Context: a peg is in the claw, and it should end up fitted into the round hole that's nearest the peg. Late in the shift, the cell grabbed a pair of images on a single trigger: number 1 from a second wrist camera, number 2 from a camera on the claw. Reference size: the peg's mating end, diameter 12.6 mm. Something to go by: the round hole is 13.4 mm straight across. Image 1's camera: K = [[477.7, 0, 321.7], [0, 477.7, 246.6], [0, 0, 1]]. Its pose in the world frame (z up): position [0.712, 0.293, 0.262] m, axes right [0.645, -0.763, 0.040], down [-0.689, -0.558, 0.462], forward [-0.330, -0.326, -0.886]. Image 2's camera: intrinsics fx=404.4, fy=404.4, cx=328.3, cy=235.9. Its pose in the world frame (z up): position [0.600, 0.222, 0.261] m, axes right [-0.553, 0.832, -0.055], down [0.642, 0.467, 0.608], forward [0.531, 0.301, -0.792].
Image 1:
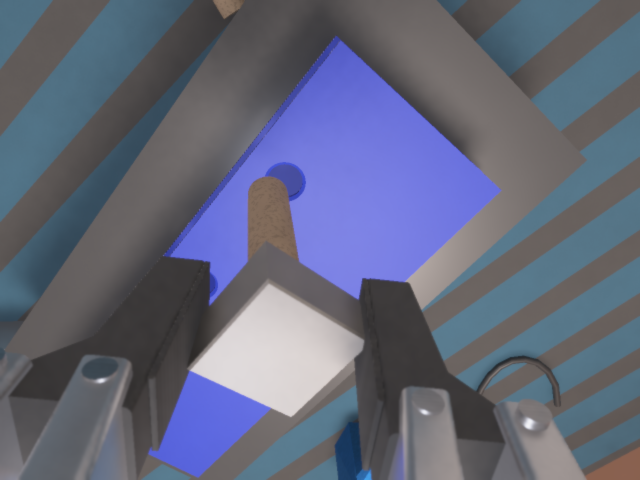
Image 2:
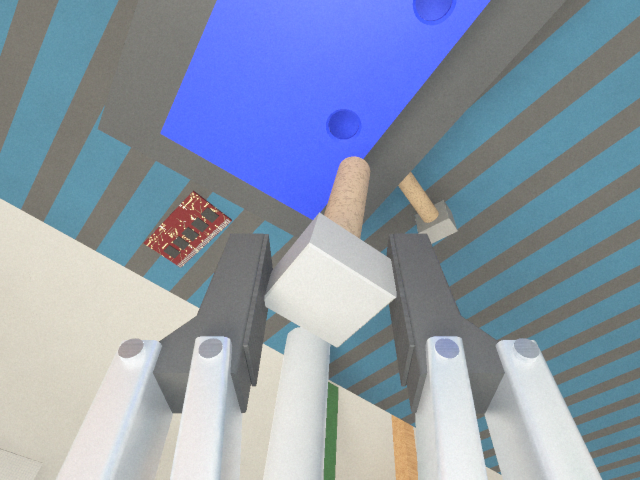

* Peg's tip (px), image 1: (267, 195)
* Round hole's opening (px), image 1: (284, 182)
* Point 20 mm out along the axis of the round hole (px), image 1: (283, 202)
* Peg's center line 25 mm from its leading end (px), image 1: (271, 233)
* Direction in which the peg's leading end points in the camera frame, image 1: [-0.13, -0.51, 0.85]
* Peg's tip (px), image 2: (354, 171)
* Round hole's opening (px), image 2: (343, 126)
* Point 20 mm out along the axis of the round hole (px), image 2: (342, 146)
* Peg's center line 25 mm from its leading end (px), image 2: (346, 203)
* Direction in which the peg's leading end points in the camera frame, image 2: [0.15, -0.57, 0.81]
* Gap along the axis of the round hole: 29.7 mm
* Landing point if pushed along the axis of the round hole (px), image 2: (354, 139)
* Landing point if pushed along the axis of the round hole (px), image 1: (272, 165)

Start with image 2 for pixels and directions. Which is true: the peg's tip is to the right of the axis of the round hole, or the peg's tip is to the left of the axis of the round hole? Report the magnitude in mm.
5.0 mm right

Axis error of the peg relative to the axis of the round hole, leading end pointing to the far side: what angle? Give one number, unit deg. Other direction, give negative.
2.5

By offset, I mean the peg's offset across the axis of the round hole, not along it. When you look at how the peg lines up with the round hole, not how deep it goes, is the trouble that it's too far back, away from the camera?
Yes

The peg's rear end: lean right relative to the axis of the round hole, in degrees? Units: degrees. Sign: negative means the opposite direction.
-5.5
